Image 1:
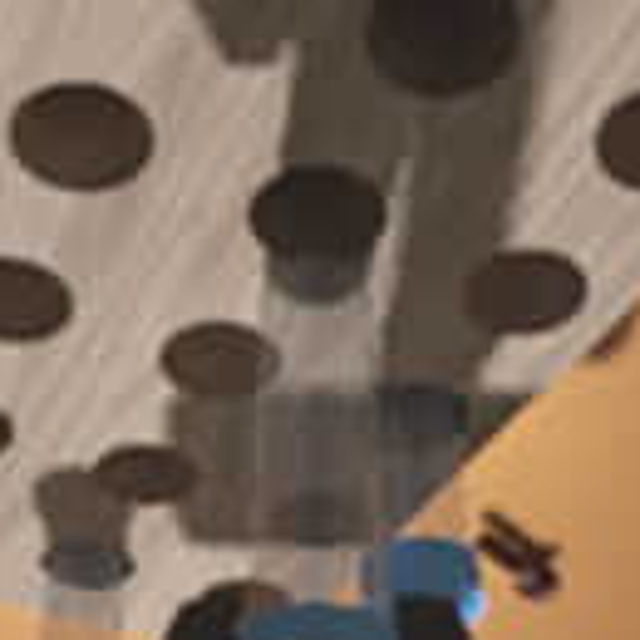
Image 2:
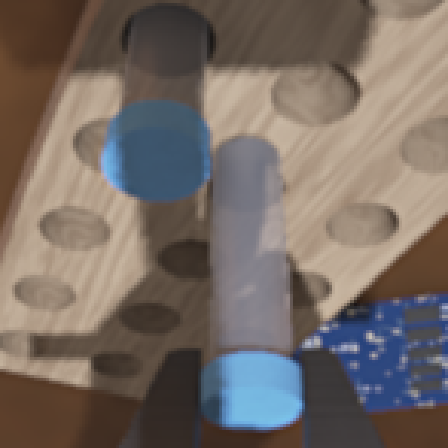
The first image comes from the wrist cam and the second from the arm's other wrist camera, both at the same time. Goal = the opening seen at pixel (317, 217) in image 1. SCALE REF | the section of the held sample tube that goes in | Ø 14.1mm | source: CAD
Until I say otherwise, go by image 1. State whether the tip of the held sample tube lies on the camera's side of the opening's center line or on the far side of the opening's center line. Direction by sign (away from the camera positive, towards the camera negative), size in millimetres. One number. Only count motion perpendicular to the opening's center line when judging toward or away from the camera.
11.3
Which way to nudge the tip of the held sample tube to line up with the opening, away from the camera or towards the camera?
Towards
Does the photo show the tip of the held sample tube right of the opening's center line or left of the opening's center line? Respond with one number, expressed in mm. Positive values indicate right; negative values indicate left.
-0.4
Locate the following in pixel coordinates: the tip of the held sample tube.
(315, 290)
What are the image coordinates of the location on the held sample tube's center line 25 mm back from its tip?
(316, 443)
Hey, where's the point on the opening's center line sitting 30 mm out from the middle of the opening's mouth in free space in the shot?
(320, 406)
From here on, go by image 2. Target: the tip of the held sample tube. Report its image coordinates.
(247, 157)
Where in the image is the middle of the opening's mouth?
(246, 187)
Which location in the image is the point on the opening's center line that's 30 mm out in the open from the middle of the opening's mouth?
(247, 300)
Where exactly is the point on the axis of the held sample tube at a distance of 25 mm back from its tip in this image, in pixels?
(249, 253)
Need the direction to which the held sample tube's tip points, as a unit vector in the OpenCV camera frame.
[-0.01, -0.87, 0.49]
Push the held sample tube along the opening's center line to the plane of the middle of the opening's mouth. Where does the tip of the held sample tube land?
(247, 151)
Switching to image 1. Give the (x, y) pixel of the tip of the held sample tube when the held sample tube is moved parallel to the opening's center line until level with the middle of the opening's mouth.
(315, 280)
